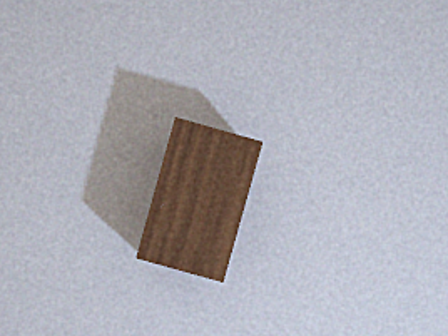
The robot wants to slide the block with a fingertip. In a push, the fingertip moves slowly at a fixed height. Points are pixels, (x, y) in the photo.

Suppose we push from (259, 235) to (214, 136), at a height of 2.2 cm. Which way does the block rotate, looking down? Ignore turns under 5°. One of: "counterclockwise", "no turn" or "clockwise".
counterclockwise
